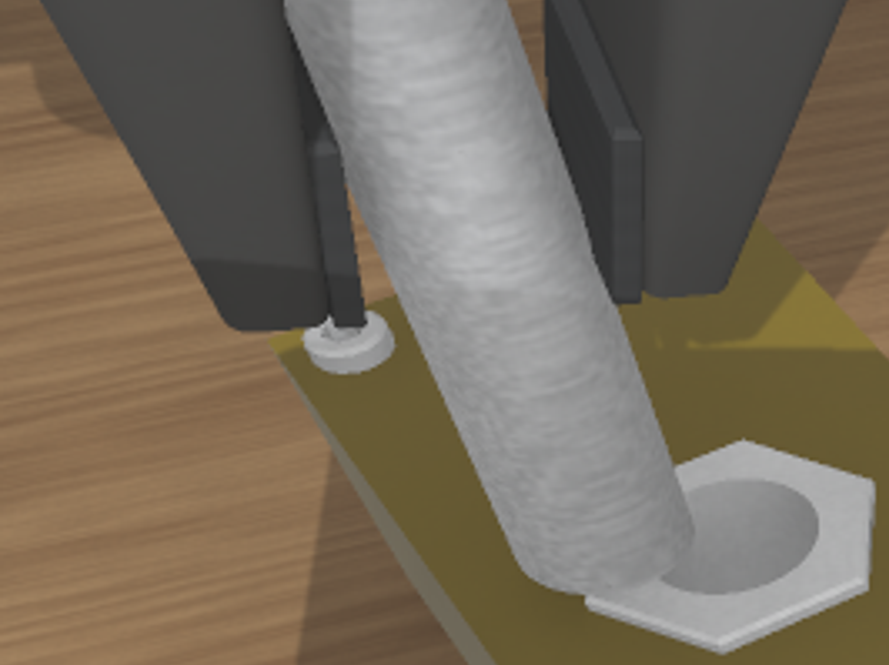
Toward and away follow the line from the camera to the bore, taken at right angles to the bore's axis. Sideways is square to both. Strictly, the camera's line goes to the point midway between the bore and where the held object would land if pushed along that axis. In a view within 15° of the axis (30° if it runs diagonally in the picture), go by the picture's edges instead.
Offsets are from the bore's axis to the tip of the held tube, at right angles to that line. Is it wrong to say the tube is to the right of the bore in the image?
Yes
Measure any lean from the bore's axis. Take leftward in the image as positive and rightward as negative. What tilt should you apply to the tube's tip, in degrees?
-3°
